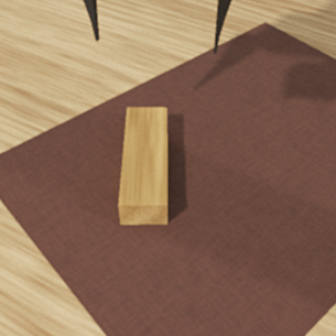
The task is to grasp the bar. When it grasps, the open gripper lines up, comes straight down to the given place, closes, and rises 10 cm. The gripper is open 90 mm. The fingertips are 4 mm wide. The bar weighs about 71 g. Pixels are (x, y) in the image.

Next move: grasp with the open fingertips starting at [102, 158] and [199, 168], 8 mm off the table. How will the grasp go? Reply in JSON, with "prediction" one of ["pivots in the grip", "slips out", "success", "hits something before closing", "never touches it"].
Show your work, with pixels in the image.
Way in: clear.
The fingers overlap it by 17 mm from their tips.
Width at the pads: 40 mm
Once gripped, the pads press on it about 5° from head-on.
Weight: about 71 g
Center of mass: [145, 161], 2 mm horizontally from the middle of where it's gripped
The pads can hold that.
Answer: {"prediction": "success"}
